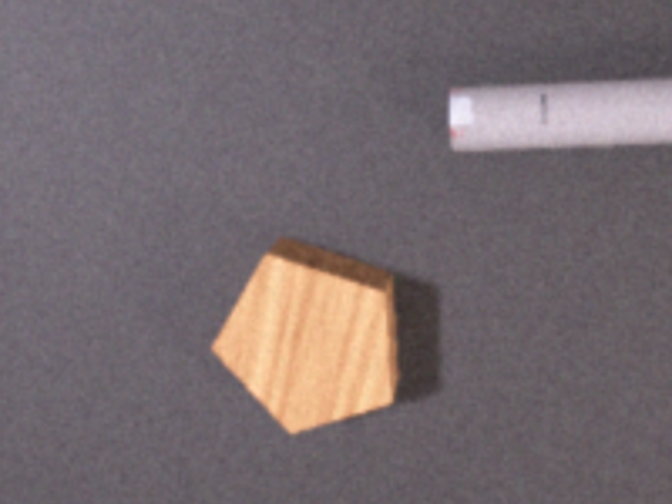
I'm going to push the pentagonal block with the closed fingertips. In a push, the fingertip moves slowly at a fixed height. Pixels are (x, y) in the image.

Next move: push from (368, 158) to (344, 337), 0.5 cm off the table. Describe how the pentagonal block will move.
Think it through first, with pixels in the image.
In the image, it goes mostly down.
The center of mass is at (315, 337). Projected to the push's height, it's at (317, 332).
The push's line passes right of the center of mass.
Pushing down, right of the center of mass, turns it clockwise.
Answer: It slides, and turns clockwise by about 25° (seen from above).
